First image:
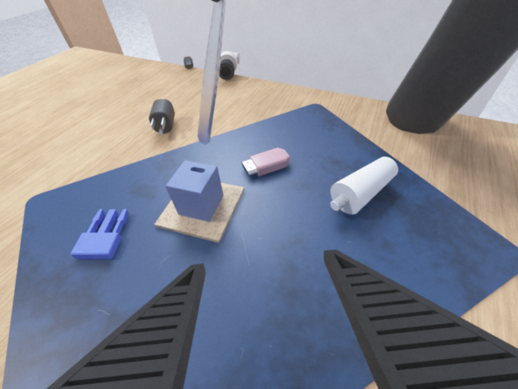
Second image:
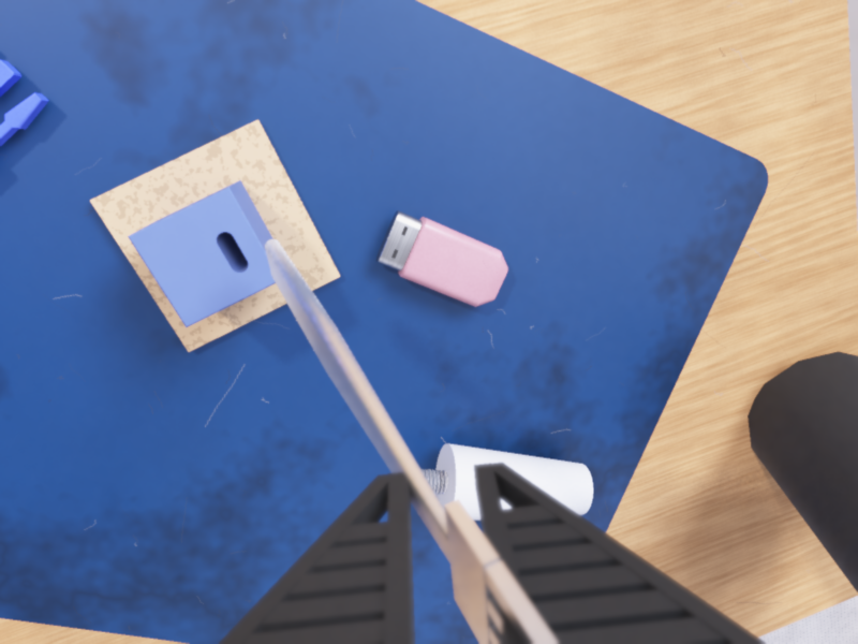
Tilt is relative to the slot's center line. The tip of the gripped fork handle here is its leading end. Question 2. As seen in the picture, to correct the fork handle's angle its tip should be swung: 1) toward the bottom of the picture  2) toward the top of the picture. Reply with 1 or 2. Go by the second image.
1

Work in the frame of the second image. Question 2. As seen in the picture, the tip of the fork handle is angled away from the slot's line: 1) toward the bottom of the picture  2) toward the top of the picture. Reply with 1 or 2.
2

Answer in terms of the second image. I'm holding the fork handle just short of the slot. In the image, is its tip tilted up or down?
Up

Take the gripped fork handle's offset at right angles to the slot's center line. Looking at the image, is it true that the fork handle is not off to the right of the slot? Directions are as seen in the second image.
No

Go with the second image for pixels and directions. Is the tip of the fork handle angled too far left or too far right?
Too far left

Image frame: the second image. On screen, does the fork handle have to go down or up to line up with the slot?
Down

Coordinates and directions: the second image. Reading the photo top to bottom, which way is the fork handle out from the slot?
Toward the top

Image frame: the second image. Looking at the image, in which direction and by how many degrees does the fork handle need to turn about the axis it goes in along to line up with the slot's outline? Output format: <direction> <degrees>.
counterclockwise 15

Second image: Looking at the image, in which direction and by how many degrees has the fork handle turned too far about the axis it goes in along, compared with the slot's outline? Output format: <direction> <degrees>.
clockwise 15
